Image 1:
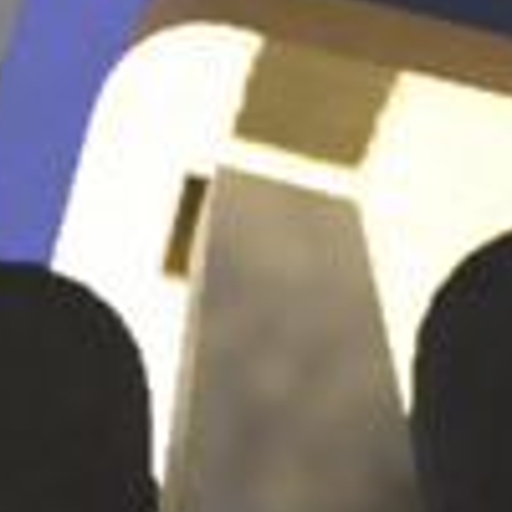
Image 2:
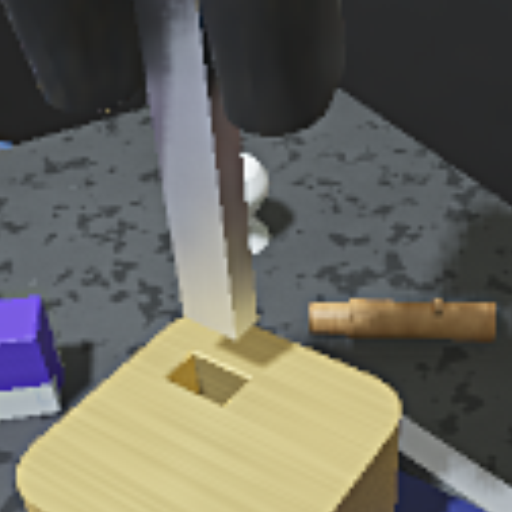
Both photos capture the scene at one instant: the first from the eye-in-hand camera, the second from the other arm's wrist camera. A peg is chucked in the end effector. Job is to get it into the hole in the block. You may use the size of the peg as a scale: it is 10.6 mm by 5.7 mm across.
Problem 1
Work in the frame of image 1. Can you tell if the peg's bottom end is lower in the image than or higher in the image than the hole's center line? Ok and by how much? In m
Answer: Higher, 0.0041 m

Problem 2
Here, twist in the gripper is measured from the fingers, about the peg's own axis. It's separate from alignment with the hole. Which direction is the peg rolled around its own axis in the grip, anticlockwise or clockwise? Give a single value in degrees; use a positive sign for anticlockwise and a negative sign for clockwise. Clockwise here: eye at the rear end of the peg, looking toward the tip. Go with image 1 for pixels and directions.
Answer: -18

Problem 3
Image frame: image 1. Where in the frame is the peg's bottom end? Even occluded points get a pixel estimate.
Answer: (276, 218)

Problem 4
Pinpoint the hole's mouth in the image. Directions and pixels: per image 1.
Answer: (251, 242)

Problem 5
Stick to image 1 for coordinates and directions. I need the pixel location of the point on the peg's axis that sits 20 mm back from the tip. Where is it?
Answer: (280, 313)

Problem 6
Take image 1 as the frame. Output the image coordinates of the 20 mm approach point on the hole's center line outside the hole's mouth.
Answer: (250, 334)

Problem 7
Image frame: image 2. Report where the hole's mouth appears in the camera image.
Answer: (207, 377)

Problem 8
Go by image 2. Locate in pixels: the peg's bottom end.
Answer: (221, 321)

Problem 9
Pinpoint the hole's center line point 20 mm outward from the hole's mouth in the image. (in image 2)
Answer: (193, 285)

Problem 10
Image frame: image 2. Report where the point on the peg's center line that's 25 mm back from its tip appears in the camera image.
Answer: (204, 191)

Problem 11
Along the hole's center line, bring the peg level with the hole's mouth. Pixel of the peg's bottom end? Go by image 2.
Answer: (226, 362)

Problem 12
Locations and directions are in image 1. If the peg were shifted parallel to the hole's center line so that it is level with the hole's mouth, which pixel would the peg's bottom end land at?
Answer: (275, 184)

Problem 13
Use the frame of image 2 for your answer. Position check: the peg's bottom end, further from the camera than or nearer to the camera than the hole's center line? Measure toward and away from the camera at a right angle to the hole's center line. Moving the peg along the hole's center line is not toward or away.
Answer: Further

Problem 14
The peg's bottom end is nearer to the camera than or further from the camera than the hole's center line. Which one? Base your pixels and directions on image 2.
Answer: Further
